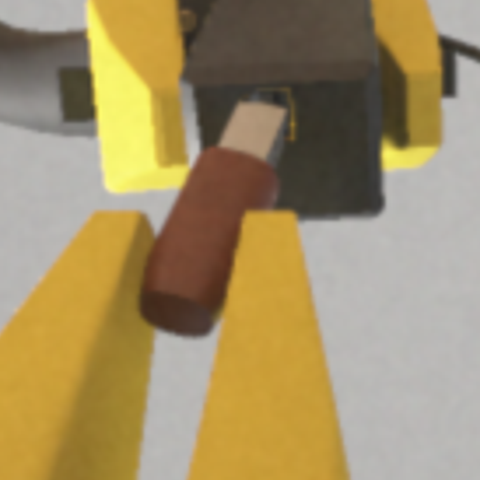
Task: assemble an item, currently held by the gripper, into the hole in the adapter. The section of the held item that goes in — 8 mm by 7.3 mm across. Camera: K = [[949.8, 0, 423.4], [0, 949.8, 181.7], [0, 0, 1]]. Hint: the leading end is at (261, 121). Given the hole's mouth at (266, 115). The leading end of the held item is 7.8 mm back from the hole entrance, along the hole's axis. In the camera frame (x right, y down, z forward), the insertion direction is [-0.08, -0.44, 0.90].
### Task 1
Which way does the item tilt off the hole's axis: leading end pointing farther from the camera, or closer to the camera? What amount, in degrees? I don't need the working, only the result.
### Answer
Closer, 22 deg

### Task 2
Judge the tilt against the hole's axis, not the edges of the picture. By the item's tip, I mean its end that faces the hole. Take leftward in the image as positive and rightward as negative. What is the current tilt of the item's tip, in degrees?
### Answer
-9°

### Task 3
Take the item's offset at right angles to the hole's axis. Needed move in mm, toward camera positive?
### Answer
-1.9 mm

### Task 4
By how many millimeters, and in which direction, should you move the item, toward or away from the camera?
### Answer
1.9 mm away from the camera

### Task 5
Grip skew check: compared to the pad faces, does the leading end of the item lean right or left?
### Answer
Right
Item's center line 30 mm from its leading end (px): (195, 271)
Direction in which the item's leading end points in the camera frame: [0.17, -0.70, 0.70]
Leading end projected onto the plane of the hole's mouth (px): (265, 103)
